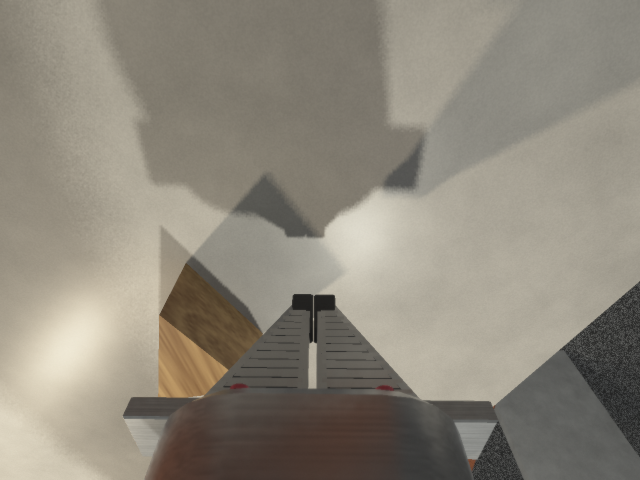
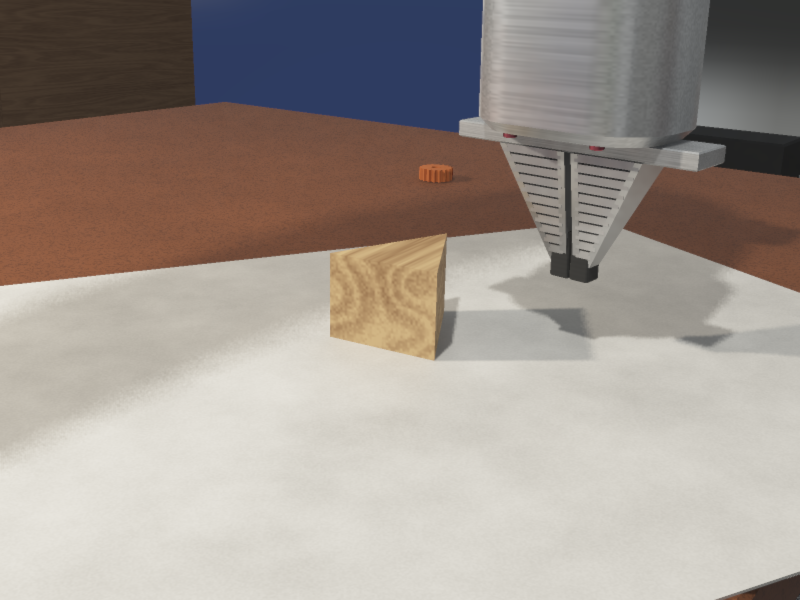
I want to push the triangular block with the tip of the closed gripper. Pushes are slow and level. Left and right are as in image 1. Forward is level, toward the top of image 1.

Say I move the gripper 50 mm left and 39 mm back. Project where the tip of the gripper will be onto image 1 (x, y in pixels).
(201, 367)

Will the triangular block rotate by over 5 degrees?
Yes

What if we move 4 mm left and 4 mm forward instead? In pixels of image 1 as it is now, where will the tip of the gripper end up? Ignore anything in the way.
(303, 292)

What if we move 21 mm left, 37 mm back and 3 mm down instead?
(267, 358)

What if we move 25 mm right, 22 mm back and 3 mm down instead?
(372, 334)

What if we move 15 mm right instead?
(352, 301)

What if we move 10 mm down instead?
(314, 285)
